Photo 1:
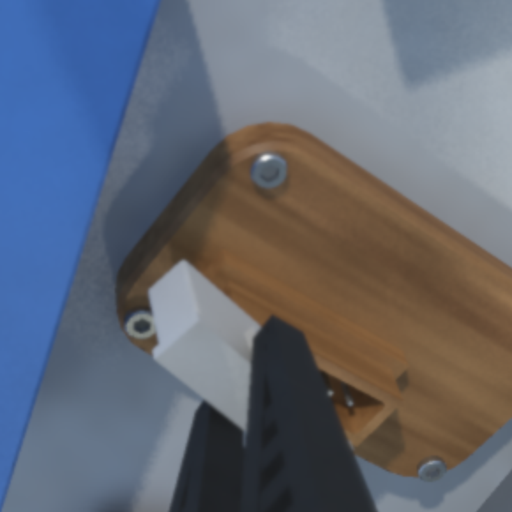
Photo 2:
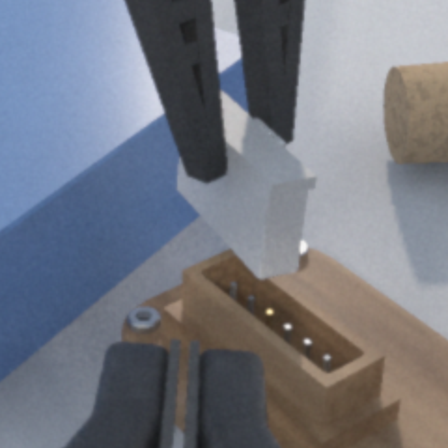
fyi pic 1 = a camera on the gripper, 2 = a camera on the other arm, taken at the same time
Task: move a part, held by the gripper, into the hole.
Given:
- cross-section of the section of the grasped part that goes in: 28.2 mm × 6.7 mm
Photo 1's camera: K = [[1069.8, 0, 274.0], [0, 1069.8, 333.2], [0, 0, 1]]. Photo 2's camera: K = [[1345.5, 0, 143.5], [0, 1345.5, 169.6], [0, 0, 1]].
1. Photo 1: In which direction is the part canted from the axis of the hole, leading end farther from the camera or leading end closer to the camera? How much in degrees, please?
Farther, 5°
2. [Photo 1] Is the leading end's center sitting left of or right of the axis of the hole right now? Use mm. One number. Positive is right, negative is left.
-7
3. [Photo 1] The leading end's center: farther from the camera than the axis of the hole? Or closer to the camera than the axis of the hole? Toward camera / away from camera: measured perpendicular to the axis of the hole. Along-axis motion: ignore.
Closer
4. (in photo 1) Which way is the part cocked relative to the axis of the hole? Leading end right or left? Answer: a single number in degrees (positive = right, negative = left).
-3
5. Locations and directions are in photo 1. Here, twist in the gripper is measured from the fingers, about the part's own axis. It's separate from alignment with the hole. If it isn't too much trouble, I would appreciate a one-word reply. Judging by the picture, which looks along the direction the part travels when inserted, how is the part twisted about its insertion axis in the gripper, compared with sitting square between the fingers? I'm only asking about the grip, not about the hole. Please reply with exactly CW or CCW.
CW
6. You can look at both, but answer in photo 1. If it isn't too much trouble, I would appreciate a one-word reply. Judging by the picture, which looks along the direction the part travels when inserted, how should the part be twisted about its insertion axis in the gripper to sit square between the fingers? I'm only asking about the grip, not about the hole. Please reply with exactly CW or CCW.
CCW
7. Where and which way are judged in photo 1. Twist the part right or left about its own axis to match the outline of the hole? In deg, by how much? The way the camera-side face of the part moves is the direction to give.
Left, 11°
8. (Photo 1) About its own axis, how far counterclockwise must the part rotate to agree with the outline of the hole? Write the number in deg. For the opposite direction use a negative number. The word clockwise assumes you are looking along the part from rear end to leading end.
11
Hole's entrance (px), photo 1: (300, 383)
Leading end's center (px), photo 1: (236, 335)
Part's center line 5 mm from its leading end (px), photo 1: (242, 356)
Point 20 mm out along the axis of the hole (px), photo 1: (326, 480)
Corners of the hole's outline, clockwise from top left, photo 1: (237, 325), (387, 404), (355, 435), (206, 360)
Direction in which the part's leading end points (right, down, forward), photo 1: [-0.20, -0.53, 0.82]
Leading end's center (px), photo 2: (234, 228)
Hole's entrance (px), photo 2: (279, 311)
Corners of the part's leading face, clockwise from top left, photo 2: (175, 189), (212, 182), (299, 272), (259, 281)
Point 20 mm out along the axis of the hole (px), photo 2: (285, 197)
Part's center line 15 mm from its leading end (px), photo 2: (243, 142)
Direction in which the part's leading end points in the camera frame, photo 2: [-0.06, 0.87, 0.48]
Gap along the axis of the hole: 4 mm
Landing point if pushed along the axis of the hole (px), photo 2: (233, 249)
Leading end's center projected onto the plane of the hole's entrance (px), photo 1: (232, 318)
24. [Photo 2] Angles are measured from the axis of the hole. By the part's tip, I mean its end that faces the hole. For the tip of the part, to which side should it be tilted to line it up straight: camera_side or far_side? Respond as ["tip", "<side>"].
["tip", "far_side"]
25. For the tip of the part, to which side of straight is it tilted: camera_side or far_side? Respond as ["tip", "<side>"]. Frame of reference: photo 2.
["tip", "camera_side"]
